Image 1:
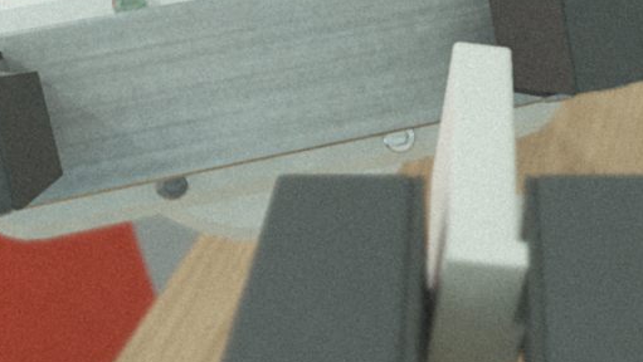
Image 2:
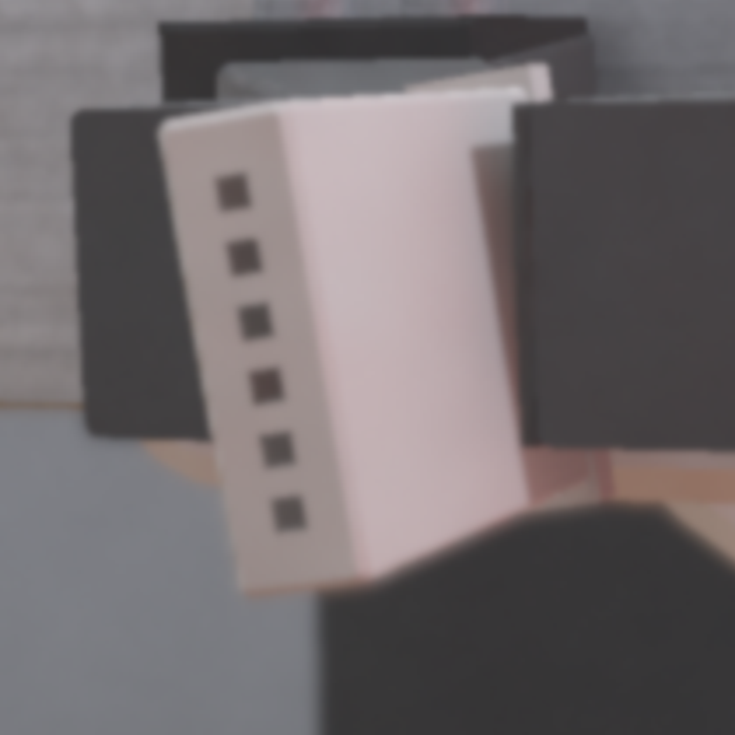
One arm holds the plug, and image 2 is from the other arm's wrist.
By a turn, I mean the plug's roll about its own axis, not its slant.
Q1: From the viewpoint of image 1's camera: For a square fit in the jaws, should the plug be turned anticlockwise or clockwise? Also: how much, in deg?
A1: 8° anticlockwise
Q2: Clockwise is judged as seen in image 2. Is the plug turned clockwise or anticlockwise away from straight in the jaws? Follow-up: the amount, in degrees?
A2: 8° anticlockwise
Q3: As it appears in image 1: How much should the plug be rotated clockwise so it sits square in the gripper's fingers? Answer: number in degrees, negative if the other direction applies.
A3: -8
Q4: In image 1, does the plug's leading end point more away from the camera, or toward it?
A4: Away
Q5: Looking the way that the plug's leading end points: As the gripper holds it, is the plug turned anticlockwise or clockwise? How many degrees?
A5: 8° clockwise
